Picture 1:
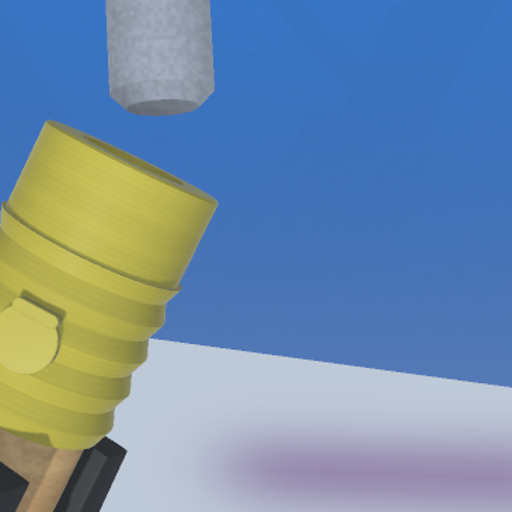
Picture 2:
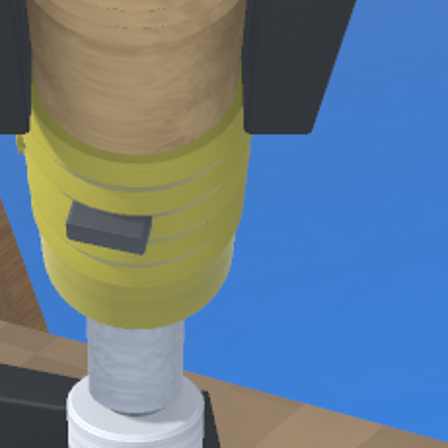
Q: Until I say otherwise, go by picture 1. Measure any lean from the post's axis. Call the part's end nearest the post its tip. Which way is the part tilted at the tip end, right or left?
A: Right
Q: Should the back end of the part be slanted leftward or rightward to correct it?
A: It should be slanted rightward.
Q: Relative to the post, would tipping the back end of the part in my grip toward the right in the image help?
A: Yes
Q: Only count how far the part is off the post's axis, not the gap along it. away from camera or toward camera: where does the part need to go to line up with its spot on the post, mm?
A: toward camera, 1.9 mm
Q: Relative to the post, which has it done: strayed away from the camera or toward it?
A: away
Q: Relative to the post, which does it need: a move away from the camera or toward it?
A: toward
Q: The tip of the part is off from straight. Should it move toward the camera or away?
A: away
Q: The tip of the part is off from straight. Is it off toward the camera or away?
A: toward
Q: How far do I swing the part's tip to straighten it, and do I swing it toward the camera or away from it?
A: 12.7°, away from the camera
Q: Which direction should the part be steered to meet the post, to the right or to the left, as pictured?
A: It should be steered to the right.
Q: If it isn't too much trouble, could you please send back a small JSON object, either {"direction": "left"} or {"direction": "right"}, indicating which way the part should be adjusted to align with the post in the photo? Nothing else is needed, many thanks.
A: {"direction": "right"}
